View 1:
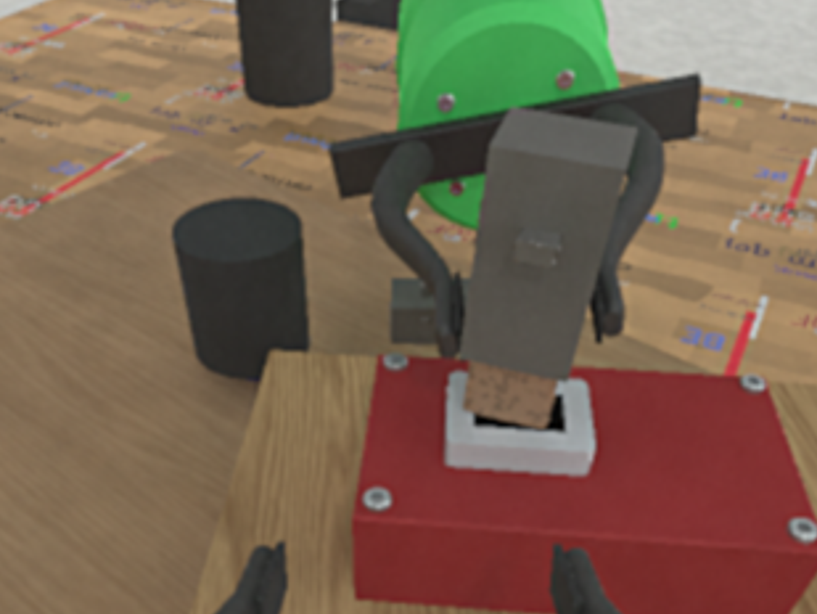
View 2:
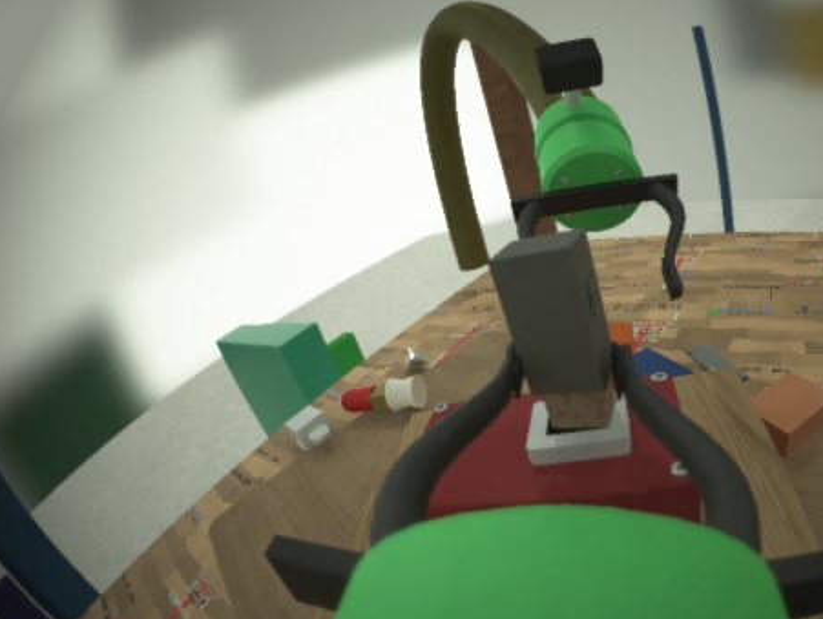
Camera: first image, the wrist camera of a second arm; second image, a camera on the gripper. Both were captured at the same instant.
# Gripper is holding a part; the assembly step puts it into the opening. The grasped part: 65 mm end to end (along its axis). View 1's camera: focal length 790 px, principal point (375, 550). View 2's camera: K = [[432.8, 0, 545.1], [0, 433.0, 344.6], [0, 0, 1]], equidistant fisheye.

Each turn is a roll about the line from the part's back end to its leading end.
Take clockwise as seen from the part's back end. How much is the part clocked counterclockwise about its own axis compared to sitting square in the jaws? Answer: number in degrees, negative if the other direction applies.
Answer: -14

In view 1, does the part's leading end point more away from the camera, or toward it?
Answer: away
